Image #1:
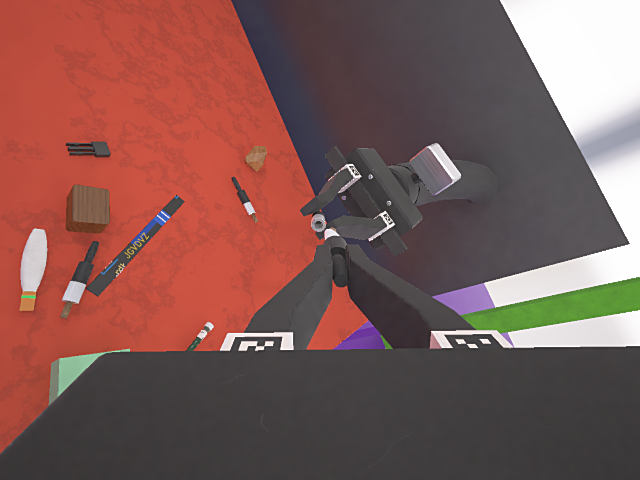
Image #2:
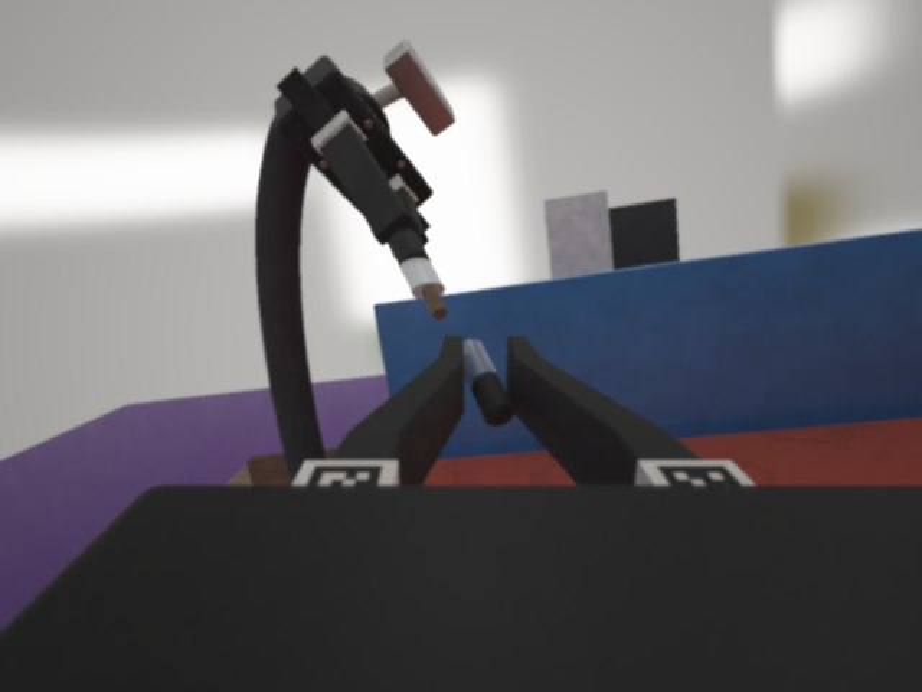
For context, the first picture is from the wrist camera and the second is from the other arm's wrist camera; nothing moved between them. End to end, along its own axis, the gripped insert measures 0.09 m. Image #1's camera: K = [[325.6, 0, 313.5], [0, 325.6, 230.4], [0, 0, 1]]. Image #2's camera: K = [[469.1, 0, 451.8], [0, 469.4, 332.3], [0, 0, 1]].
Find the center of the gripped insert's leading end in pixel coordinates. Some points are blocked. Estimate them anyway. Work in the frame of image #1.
(331, 231)
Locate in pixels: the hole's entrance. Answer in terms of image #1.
(318, 225)
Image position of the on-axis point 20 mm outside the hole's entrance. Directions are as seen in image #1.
(319, 230)
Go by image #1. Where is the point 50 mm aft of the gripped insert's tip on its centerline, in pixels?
(336, 253)
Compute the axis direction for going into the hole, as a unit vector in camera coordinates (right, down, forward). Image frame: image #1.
[0.00, -0.22, 0.97]
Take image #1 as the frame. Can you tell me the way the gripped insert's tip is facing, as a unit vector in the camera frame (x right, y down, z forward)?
[0.01, -0.25, 0.97]
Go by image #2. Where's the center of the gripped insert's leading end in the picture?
(440, 314)
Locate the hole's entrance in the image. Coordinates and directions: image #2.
(468, 349)
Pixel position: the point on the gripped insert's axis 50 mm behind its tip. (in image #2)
(410, 253)
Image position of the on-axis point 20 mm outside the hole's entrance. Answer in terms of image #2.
(453, 318)
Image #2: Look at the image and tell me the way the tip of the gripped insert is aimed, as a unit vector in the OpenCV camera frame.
[0.31, 0.61, -0.73]
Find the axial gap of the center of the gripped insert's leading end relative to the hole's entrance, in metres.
0.0162 m
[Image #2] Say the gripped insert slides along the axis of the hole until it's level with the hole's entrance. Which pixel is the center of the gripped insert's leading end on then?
(452, 339)
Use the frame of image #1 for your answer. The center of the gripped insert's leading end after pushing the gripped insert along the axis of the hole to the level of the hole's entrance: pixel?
(330, 226)
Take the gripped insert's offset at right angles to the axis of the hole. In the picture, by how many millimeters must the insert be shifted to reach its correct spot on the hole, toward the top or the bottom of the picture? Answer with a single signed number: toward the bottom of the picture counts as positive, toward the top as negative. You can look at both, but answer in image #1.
-1.5 mm
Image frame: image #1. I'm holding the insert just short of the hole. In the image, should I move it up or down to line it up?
up
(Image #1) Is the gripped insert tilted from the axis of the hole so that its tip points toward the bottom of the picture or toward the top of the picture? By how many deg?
up, 1 degree
